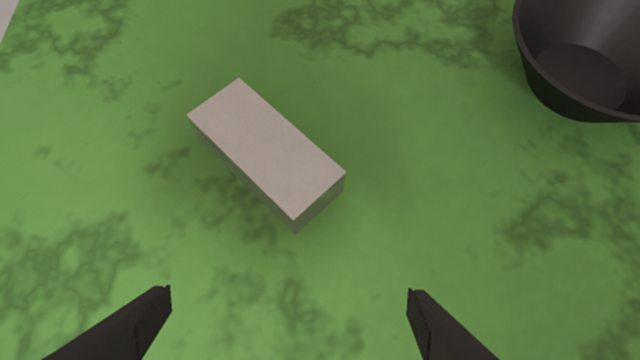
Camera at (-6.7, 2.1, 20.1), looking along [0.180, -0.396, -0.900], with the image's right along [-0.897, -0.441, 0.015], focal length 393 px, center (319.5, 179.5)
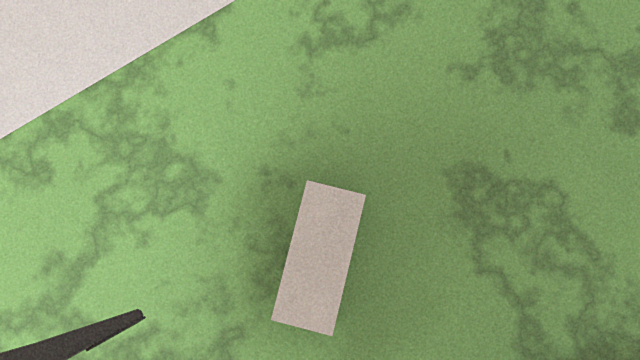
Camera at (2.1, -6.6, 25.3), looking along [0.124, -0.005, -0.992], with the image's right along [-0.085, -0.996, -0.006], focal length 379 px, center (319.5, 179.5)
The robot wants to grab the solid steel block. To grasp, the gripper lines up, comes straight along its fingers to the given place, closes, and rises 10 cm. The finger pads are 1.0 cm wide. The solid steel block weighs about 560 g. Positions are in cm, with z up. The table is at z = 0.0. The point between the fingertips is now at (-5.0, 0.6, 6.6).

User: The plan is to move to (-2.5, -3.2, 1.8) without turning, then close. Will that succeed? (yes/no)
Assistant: no

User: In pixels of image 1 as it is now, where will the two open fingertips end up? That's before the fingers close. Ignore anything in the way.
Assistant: (205, 217) and (364, 220)

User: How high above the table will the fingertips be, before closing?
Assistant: 1.8 cm

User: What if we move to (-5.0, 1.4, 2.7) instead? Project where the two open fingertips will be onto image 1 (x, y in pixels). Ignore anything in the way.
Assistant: (190, 330) and (380, 333)
